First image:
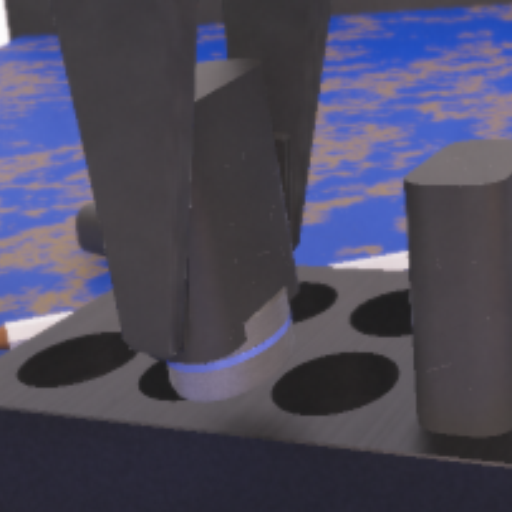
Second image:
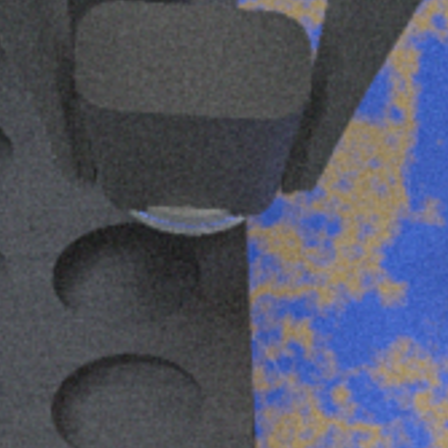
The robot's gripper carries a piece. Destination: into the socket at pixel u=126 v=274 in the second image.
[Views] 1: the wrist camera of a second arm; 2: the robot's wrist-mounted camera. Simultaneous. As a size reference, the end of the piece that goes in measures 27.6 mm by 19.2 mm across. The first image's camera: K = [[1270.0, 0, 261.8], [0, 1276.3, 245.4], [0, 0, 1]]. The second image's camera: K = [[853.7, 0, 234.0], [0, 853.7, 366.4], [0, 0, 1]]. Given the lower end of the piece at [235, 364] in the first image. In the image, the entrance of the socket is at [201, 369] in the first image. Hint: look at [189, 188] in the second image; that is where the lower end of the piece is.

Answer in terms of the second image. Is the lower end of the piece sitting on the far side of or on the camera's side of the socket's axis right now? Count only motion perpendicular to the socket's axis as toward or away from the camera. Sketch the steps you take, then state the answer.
The second image: tip at [189, 188], socket at [126, 274]
The first image: tip at [235, 364], socket at [201, 369]
Let g be the gap along the axis, d the offset away from the second image's camera, and s the offset to the right in the second image
s ≈ 17.3 mm
In the second image it looks 9.0 mm out along the axis: 0.34 g + 0.93 d - 0.14 s = 9.0
In the first image it looks 0.2 mm out along the axis: 0.93 g - 0.07 d - 0.35 s = 0.2
Solving: g = 7.4 mm, d = 9.6 mm
Answer: Far side
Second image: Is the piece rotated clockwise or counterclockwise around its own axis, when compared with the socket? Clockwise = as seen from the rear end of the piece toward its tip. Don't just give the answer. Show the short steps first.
Across its tip, its midline runs from [121, 185] to [255, 192]
Matched to the socket, that would run from [121, 189] to [255, 188]
So it's rolled about 4° clockwise
Answer: Clockwise
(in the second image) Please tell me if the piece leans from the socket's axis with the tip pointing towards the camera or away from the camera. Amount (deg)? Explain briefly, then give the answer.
If it were straight, the piece would be seen about 24° from end-on
It's seen about 21° from end-on
Its rear end leans 24 - 21 = 3° towards the camera, so its tip points away from the camera
Answer: 3 degrees away
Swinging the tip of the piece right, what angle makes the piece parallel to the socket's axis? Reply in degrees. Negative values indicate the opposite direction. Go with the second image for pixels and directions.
5
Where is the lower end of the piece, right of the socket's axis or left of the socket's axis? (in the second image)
Right
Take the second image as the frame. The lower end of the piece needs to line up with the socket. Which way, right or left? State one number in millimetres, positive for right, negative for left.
-17.3
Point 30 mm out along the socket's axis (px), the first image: [185, 213]
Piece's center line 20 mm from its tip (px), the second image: [190, 146]
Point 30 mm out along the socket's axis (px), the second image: [97, 219]
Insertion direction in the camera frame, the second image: [0.04, 0.20, 0.98]
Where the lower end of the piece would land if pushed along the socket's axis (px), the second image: [192, 203]
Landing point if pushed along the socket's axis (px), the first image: [239, 405]
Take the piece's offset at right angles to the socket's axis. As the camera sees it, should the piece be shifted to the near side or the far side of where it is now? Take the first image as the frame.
the far side
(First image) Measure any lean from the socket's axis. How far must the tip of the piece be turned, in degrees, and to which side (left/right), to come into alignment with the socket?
5 degrees, left
